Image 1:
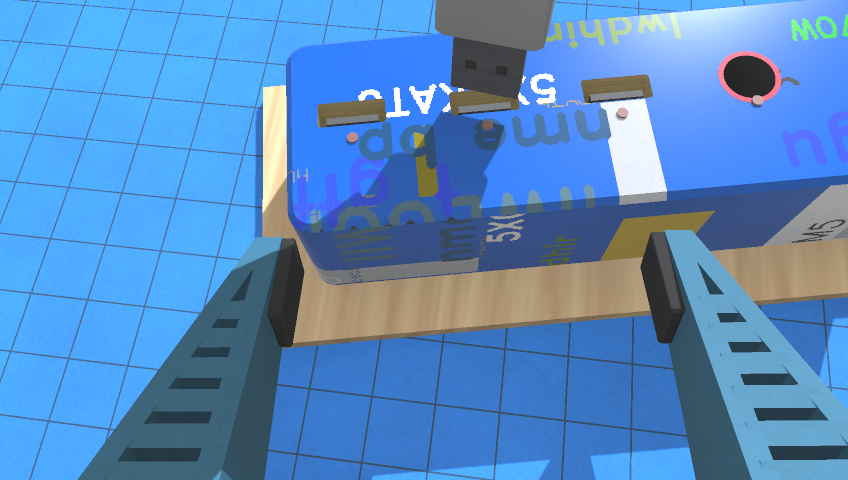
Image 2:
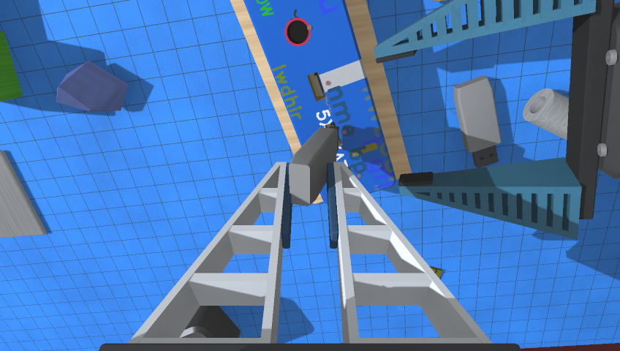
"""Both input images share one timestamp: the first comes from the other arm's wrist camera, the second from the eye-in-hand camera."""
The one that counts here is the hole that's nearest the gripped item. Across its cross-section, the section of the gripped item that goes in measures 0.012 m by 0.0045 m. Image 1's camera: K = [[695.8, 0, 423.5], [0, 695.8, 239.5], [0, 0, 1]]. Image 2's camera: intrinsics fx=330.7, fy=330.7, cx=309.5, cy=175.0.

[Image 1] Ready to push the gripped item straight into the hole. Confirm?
Not yet. Tilt the gripped item's back end 15 degrees toward the camera, pivoting on its leading end. Turn it 20 degrees counterclockwise, as seen from its back end. Then guide it straight in.
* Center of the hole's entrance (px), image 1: (484,100)
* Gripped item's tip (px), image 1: (486,85)
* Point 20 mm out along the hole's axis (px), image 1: (489,29)
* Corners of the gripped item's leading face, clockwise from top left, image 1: (456,71), (521,83), (517,100), (450,87)
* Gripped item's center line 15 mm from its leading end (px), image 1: (494,12)
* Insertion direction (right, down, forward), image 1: [0.04, 0.37, 0.93]
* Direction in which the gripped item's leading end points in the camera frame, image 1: [-0.02, 0.60, 0.80]
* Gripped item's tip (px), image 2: (334,138)
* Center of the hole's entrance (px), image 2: (333,135)
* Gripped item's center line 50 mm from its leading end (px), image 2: (299,185)
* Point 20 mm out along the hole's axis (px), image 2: (334,149)
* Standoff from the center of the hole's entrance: 5.0 mm
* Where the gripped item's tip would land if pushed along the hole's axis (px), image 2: (333,135)
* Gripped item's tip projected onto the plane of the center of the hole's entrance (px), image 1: (484,101)
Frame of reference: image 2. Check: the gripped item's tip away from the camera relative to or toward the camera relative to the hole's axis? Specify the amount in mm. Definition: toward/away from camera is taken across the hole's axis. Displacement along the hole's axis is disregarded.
Toward, 0.1 mm
